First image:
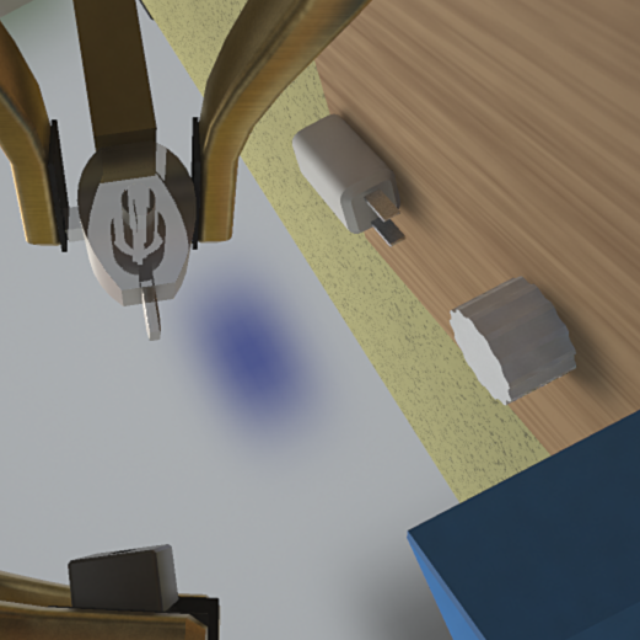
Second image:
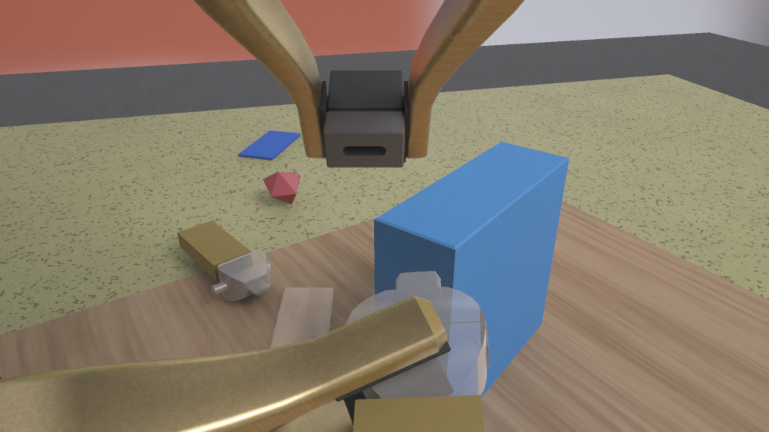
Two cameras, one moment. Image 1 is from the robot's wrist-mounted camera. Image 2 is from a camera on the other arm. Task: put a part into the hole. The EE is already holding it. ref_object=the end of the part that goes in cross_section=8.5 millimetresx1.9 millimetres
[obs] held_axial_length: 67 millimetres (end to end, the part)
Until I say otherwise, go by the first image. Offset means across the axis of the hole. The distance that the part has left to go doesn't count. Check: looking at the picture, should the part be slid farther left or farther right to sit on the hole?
Farther left
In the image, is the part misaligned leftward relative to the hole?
No
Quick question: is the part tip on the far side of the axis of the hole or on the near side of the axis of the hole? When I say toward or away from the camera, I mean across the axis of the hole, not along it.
Far side
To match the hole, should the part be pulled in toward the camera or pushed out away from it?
Pulled in
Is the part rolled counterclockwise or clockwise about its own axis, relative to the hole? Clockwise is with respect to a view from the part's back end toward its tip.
Counterclockwise
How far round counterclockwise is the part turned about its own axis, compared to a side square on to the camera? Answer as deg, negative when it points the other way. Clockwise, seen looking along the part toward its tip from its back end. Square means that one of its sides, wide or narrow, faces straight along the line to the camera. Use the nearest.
2.1
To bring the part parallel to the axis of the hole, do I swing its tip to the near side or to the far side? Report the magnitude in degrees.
1.4° to the near side
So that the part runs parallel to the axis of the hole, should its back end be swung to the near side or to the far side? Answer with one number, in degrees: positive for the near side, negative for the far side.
-1.4
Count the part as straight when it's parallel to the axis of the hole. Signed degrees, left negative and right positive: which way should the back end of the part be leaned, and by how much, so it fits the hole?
+1.5°
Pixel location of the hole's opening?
[122, 551]
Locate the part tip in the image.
[155, 336]
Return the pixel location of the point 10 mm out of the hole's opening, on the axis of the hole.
[112, 469]
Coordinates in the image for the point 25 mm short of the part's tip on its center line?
[128, 167]
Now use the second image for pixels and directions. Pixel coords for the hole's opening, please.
[364, 151]
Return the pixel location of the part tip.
[417, 274]
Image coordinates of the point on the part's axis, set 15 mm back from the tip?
[418, 344]
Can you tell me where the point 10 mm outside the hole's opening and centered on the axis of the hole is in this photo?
[363, 183]
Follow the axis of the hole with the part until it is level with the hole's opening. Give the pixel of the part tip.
[412, 172]
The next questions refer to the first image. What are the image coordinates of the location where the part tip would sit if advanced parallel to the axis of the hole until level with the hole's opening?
[182, 541]
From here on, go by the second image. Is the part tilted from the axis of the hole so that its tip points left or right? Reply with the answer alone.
Right
